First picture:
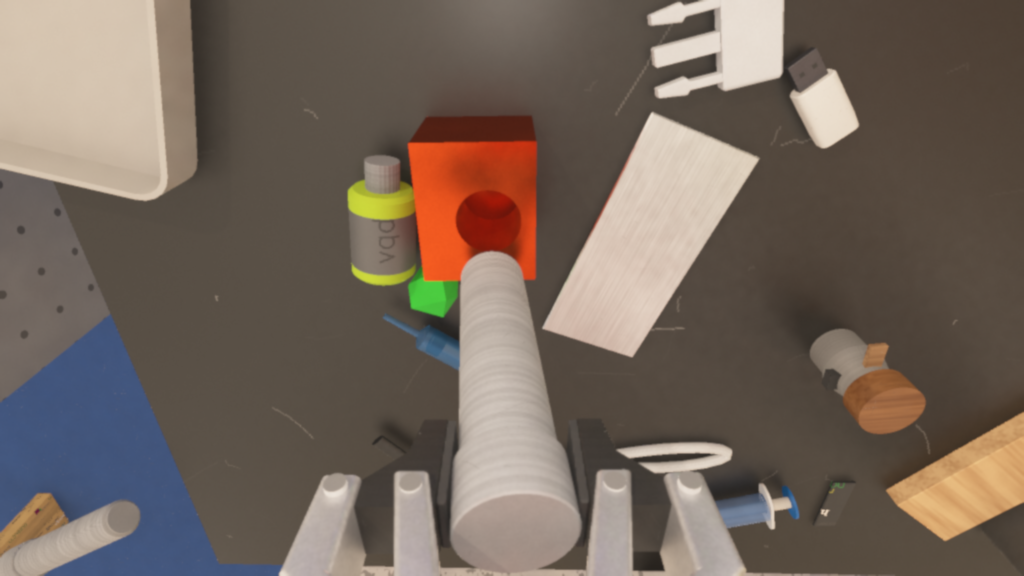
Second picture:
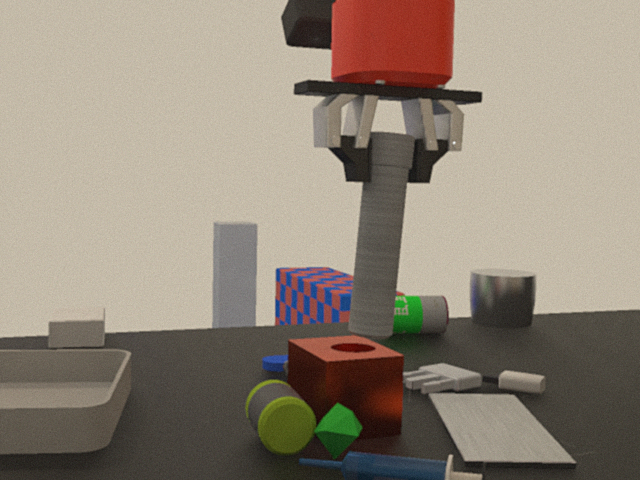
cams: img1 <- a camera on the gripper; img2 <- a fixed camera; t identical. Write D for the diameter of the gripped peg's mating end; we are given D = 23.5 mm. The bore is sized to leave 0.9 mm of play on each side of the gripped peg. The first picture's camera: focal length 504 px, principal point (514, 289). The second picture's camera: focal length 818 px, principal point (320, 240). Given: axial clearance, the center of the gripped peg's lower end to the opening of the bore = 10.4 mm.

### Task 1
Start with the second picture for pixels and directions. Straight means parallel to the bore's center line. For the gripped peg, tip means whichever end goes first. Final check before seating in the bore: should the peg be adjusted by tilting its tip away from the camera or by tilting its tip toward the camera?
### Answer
It should be adjusted by tilting its tip 2.1° away from the camera.
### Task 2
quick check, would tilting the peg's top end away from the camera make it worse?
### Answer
yes
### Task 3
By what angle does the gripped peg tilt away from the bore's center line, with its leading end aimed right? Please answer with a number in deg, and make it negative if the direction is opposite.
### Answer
-4.0
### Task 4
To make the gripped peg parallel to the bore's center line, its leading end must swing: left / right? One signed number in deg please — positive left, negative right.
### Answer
-4.0
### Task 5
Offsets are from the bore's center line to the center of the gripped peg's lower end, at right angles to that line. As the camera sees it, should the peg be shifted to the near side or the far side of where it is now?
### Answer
the far side
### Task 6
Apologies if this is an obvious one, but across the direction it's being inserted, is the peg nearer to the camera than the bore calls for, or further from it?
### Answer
nearer
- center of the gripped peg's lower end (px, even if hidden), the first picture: (491, 277)
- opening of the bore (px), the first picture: (488, 221)
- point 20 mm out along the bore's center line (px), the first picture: (486, 244)
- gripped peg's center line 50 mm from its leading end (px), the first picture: (499, 358)
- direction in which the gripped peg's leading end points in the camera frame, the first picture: [-0.09, -0.50, 0.86]
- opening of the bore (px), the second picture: (353, 347)
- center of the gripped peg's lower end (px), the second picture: (369, 335)
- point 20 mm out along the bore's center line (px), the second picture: (354, 312)
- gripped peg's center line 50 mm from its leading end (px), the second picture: (378, 242)
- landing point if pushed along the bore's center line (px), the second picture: (369, 354)
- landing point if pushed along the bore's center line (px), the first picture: (492, 264)
